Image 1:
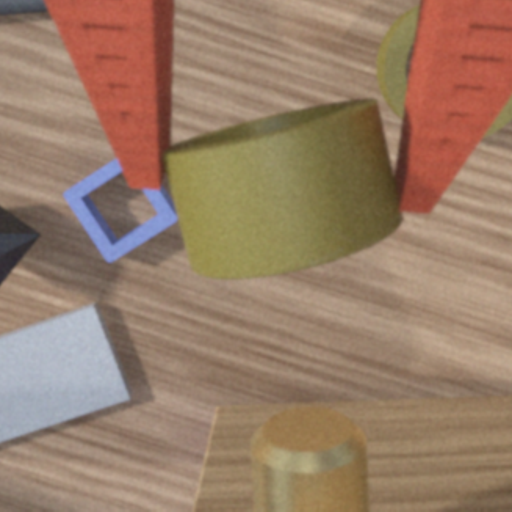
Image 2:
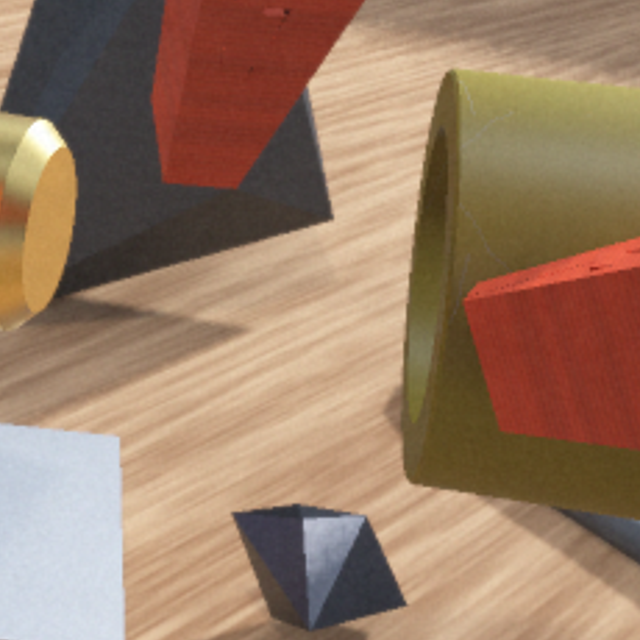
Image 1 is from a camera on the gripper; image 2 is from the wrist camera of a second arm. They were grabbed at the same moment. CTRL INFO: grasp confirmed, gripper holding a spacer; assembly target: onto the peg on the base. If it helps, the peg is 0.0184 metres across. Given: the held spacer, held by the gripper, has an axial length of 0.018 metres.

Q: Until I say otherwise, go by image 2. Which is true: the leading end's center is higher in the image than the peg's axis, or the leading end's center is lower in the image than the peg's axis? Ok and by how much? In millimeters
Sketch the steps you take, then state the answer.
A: Leading end at [426, 273], peg at [50, 229]
Gap along the axis ≈ 31.0 mm
Pushed straight on, it lands at [52, 204]
Its miss has a component of 25.3 px toward the top of the picture
Scale that way ≈ 11.73 px/mm
Offset = 25.3 / 11.73 = 2.2 mm
Answer: 2.2 mm higher
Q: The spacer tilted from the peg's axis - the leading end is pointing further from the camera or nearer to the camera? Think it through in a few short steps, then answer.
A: If it were straight, the spacer would be seen about 86° from end-on
It's seen about 95° from end-on
Its back end leans 95 - 86 = 9° further from the camera, so its leading end points nearer to the camera
Answer: nearer
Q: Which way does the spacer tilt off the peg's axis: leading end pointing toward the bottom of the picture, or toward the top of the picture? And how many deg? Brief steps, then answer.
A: Leading end at [426, 273]
10 mm back along its center line: [560, 291]
If it were straight, that would be at [561, 298]
The difference has a component of 7.1 px toward the top of the picture
At about 13.0 px/mm, that's 7.1 / 13.0 = 0.5 mm
Its back end leans asin(0.5 / 10) = 3° that way, so its leading end points toward the bottom of the picture
Answer: 3° down
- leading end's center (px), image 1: [296, 240]
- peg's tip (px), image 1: [307, 428]
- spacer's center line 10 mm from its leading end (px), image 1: [281, 175]
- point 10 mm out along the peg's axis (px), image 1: [304, 367]
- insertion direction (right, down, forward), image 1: [0.06, 0.99, 0.11]
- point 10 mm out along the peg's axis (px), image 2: [164, 251]
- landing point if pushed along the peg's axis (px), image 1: [307, 435]
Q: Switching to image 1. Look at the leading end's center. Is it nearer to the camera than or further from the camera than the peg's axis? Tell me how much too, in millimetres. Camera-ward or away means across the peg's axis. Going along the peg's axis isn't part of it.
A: 2.3 mm nearer
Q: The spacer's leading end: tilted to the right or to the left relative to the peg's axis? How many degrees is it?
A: 10° right
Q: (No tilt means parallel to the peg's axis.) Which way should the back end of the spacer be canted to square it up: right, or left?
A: It should be canted right.
